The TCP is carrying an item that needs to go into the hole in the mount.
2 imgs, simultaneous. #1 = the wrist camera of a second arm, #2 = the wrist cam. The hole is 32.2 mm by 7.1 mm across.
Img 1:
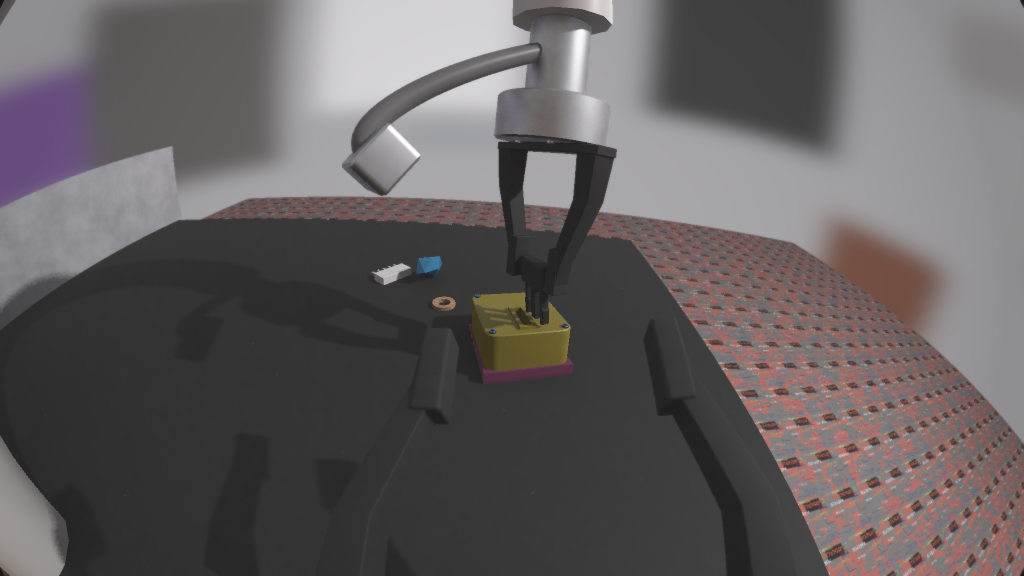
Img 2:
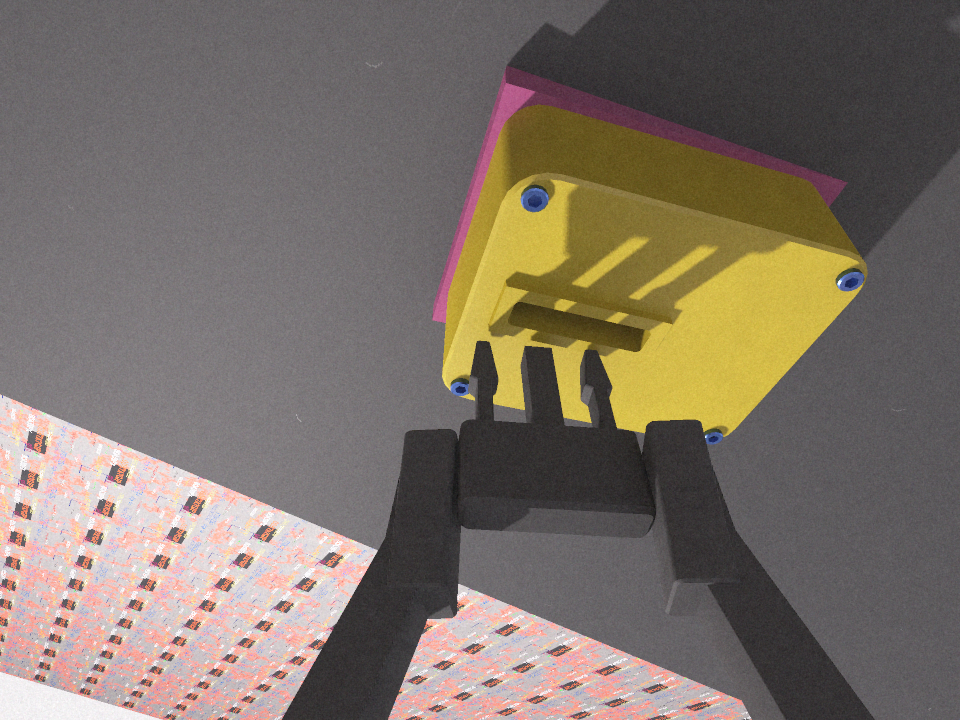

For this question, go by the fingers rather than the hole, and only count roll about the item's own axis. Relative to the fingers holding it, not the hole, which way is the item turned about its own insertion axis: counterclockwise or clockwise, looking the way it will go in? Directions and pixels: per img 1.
Clockwise
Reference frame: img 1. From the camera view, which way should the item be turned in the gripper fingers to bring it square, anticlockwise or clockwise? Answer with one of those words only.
anticlockwise
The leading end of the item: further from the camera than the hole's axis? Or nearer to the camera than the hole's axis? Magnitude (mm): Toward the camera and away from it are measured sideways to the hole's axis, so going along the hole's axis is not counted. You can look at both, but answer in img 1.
3.6 mm nearer
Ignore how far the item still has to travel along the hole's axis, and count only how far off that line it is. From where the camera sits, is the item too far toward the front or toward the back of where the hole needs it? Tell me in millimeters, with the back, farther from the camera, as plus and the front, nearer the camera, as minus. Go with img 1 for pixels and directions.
-3.6 mm
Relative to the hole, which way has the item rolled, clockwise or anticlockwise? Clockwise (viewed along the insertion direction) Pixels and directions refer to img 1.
anticlockwise
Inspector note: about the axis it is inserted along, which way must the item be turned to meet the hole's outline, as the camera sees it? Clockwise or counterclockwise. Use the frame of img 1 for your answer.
clockwise
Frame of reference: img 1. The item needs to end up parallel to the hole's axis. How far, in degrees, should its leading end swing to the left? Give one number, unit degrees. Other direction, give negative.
6
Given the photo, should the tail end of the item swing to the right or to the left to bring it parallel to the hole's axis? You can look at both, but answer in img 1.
right
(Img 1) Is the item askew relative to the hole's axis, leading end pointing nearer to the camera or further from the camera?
further
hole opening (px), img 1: (522, 315)
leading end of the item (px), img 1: (537, 317)
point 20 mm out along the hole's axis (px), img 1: (523, 291)
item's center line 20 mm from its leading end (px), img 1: (536, 293)
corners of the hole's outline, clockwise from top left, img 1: (512, 307), (521, 307), (532, 324), (523, 325)
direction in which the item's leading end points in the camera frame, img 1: [0.06, 0.93, 0.36]
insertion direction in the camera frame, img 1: [-0.04, 0.94, 0.34]
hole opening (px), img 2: (579, 327)
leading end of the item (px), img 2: (535, 355)
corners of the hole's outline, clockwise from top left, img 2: (516, 300), (653, 331), (639, 353), (506, 324)
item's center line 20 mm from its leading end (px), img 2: (544, 417)
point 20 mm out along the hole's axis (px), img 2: (589, 395)
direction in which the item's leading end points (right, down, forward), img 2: [-0.02, -0.64, 0.76]
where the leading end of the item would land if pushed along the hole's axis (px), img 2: (535, 351)
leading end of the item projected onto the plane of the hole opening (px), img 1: (536, 318)
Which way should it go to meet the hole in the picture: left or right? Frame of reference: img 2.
Right
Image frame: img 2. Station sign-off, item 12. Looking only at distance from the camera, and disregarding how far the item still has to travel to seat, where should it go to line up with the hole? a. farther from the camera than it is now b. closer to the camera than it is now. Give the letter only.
b
